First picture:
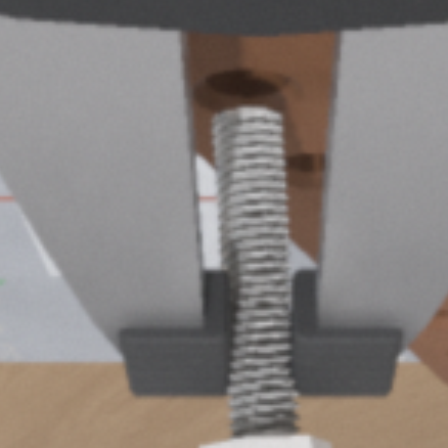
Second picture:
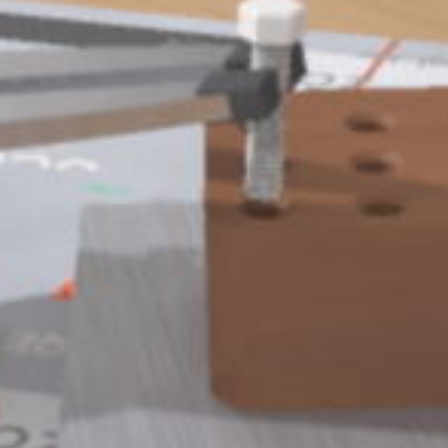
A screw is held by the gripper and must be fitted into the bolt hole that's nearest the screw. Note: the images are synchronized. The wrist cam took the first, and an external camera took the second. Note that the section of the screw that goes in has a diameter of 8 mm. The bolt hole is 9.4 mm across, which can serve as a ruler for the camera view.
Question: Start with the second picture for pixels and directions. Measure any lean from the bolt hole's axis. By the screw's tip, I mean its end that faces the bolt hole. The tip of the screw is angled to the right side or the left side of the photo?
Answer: It is angled to the left side.

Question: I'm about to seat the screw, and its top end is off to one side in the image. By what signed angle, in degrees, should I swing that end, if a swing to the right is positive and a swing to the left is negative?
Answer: -4°

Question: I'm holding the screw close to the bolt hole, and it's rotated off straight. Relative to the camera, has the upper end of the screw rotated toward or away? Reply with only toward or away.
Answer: away

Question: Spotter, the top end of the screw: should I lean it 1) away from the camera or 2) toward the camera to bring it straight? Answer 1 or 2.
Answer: 2

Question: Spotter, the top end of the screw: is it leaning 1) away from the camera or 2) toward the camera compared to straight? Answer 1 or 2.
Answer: 1
